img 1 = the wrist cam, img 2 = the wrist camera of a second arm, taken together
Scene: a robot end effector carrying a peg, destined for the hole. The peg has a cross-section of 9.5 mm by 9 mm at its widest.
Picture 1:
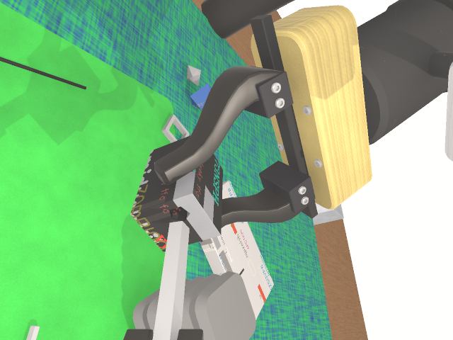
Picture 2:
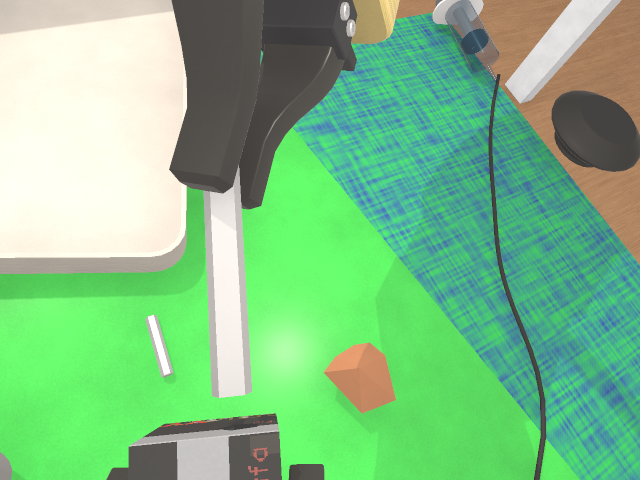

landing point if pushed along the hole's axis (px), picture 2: [233, 427]
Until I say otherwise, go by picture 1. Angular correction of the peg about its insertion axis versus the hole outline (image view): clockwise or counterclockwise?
counterclockwise
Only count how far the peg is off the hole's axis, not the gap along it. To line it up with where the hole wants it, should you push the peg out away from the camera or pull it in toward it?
Pull in
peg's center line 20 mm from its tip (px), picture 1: [174, 265]
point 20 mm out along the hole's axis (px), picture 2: [236, 338]
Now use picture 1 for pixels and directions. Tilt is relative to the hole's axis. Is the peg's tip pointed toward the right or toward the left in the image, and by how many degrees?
Toward the left, 2°
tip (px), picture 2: [232, 394]
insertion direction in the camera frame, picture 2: [0.08, 0.97, -0.24]
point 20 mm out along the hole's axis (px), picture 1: [173, 248]
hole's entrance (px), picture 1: [179, 214]
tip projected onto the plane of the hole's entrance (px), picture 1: [180, 216]
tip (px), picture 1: [178, 227]
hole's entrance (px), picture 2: [239, 426]
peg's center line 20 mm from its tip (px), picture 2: [227, 309]
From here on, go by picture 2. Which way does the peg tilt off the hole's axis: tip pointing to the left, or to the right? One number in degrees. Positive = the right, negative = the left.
1
